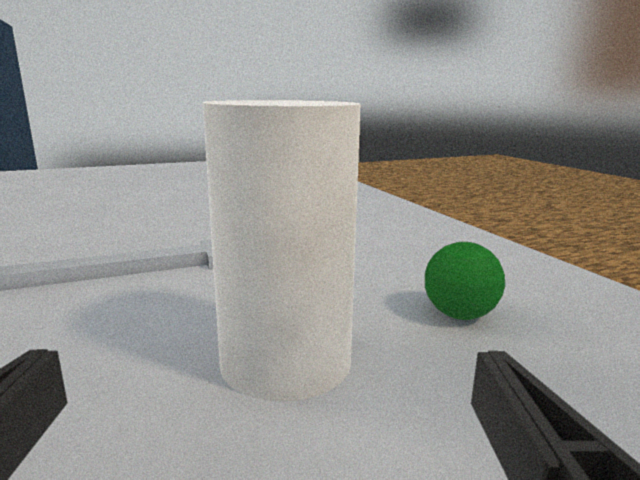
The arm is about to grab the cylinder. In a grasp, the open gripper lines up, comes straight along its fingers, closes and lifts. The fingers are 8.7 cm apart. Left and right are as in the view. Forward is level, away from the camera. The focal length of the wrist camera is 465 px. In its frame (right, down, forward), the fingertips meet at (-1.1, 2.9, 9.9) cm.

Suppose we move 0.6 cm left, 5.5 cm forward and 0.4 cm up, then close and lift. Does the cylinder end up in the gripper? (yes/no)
no

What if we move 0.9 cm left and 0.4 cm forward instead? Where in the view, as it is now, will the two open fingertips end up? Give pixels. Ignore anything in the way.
(34, 365) and (428, 366)

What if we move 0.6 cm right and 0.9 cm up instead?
(86, 340) and (506, 341)

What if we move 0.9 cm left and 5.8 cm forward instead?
(129, 271) and (392, 273)

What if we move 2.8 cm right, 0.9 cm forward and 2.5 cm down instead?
(214, 441) and (564, 441)
